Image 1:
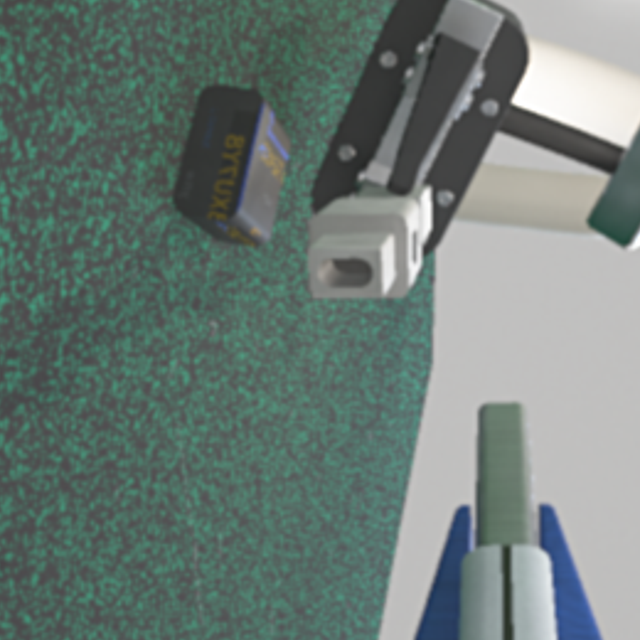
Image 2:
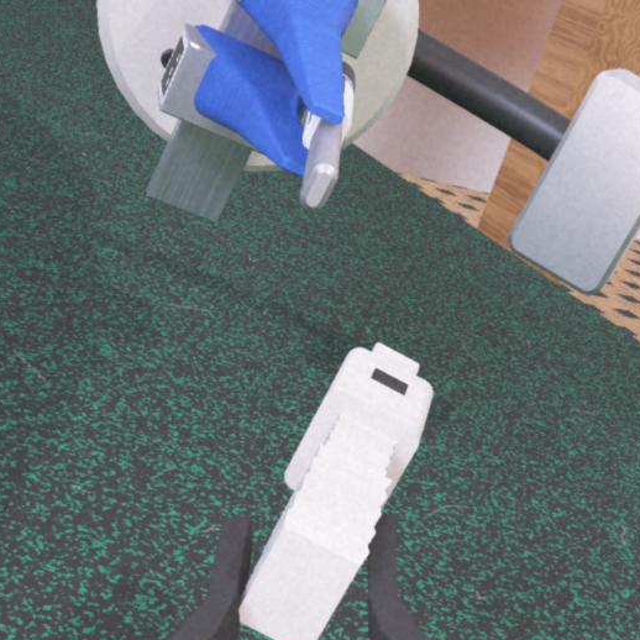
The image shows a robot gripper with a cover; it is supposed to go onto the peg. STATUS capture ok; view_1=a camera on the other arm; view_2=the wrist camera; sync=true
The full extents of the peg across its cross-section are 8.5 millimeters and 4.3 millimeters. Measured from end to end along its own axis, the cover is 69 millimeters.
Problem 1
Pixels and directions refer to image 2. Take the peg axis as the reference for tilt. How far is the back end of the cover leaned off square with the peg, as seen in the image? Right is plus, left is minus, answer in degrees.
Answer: -9°
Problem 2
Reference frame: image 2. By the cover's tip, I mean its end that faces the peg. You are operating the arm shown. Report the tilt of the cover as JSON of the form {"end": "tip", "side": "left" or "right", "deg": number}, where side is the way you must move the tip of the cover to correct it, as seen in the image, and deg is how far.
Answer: {"end": "tip", "side": "left", "deg": 9}
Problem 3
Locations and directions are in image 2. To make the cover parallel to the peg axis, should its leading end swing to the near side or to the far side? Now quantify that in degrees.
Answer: Near side, 5 degrees
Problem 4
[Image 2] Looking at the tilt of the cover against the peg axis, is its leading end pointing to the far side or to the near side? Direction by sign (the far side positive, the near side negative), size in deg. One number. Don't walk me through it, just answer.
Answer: 5
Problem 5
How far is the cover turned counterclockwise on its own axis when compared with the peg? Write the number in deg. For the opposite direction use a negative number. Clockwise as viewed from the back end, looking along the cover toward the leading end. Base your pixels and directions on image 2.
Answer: 1
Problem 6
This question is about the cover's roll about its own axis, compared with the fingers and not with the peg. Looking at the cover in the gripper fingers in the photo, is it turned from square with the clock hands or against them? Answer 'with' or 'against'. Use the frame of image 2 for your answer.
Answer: with
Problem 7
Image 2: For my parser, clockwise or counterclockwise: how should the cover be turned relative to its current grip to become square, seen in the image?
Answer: counterclockwise
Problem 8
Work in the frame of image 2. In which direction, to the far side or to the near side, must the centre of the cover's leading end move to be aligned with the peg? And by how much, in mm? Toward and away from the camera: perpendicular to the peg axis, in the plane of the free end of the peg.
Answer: Near side, 32.7 mm
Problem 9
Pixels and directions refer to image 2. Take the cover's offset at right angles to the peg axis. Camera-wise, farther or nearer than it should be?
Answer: Farther
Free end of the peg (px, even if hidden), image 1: (502, 409)
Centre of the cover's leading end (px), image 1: (345, 272)
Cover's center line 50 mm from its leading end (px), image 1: (388, 220)
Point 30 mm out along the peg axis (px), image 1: (500, 328)
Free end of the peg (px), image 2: (318, 189)
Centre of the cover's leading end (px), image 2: (382, 382)
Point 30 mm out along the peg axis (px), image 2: (308, 253)
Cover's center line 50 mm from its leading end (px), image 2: (327, 516)
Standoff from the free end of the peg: 3.0 mm
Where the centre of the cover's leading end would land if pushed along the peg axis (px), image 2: (382, 374)
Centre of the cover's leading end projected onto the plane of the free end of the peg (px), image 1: (342, 280)
